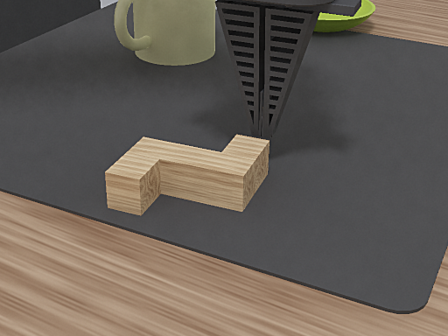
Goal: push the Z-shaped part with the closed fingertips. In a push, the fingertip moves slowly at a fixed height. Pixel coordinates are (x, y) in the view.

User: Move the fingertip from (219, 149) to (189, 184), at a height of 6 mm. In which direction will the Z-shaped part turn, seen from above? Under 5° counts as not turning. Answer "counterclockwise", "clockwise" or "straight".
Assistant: straight
